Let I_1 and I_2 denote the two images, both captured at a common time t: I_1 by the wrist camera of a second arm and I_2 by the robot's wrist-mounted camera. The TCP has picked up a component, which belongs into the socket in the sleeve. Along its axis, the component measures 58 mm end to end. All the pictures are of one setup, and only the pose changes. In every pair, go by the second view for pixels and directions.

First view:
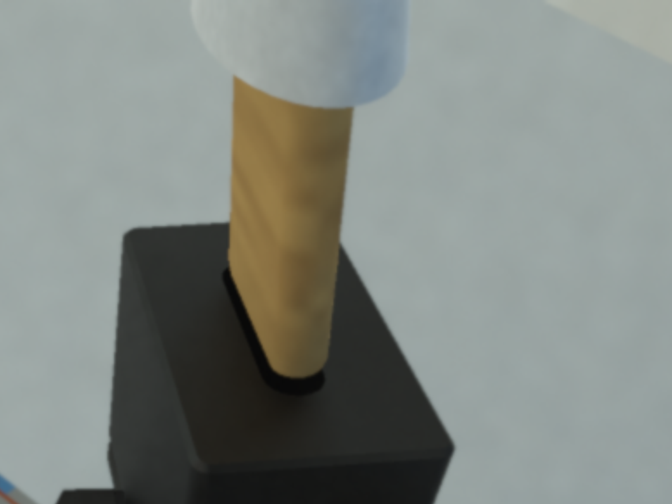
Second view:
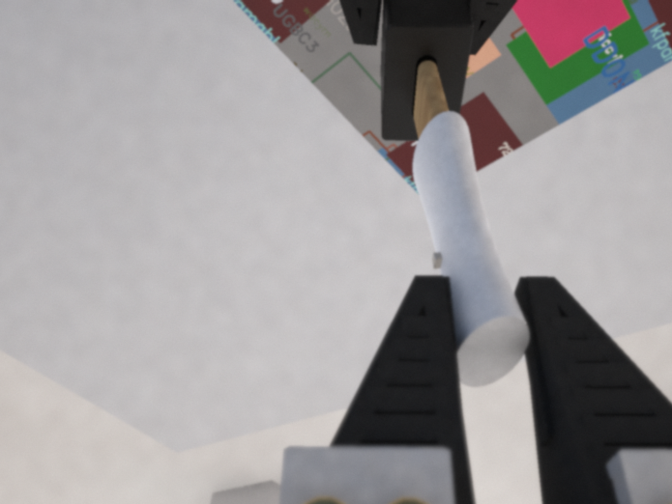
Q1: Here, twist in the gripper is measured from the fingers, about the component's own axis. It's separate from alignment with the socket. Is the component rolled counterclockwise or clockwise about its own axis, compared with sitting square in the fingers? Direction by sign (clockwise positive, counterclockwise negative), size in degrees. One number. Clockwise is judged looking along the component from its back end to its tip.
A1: 0

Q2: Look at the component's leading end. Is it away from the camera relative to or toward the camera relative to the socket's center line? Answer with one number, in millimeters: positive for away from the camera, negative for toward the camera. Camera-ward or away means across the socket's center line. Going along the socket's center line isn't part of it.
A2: 0

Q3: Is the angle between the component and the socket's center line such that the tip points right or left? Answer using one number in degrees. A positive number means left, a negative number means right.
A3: 6

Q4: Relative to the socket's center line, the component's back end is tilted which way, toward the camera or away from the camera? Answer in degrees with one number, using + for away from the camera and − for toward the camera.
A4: 2

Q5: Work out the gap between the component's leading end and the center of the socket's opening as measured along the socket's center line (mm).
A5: 1

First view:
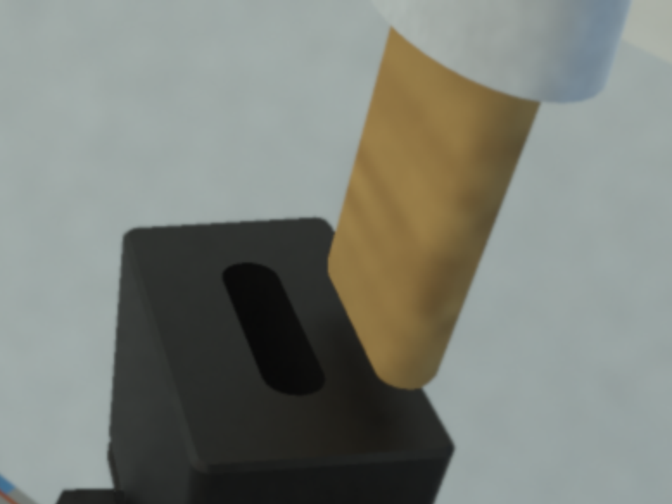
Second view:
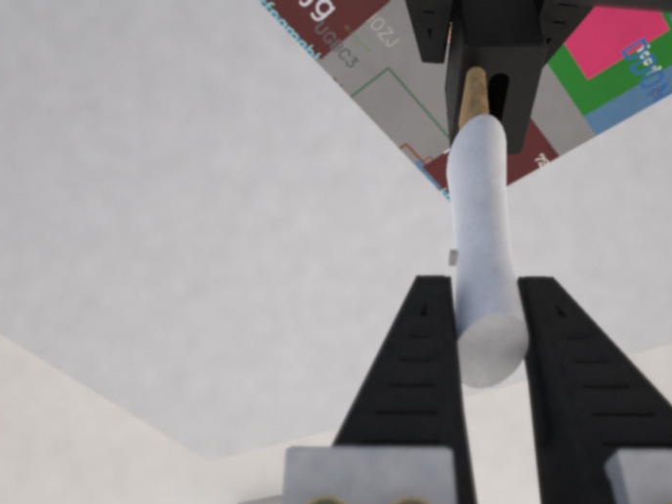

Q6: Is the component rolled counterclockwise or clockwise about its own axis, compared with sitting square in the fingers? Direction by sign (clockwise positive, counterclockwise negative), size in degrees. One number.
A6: 0

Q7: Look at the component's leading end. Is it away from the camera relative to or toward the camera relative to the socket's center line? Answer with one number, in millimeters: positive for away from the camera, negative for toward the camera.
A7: -5

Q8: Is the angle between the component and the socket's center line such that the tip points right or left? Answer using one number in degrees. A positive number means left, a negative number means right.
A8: -2

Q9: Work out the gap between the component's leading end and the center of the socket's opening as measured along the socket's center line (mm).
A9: 2
